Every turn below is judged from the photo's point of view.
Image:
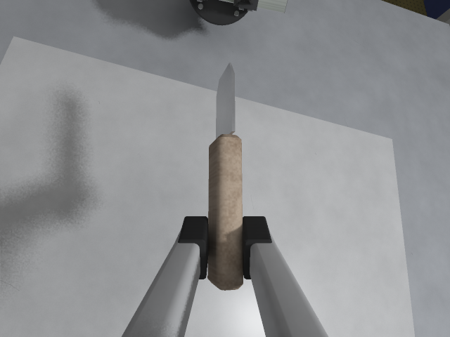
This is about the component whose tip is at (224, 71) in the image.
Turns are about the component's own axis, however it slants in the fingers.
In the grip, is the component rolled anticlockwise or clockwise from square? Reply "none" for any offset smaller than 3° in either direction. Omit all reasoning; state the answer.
Clockwise
